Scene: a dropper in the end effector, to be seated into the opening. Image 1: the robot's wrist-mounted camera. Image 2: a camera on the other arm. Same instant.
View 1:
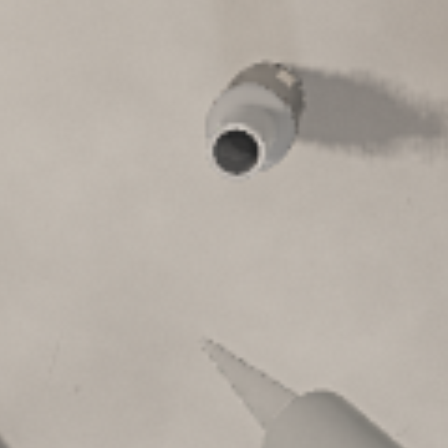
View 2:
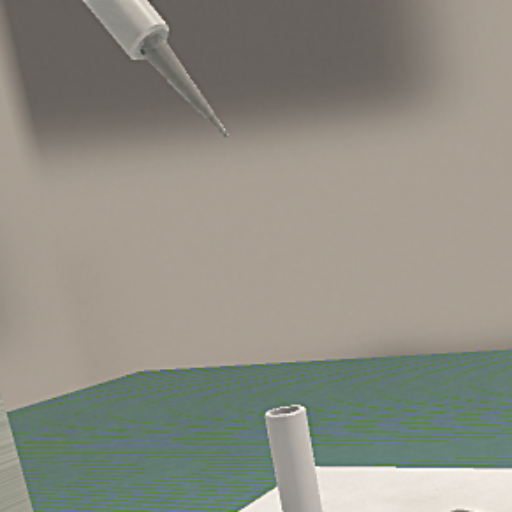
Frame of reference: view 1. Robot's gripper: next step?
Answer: Tilt the dropper's back end 30 degrees left and 10 degrees up in the image, pivoting on its leading end. Shift the dropper 0.1 cm left and 1.9 cm up in the image. Then guide it straight in.
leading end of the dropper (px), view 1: [204, 341]
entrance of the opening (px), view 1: [236, 152]
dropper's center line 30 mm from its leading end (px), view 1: [289, 420]
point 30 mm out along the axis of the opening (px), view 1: [224, 173]
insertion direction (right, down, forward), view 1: [-0.14, -0.18, 0.97]
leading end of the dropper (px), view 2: [226, 135]
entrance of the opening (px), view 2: [284, 410]
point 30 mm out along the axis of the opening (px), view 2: [268, 319]
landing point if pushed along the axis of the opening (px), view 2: [274, 401]
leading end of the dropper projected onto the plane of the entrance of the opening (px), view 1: [246, 233]
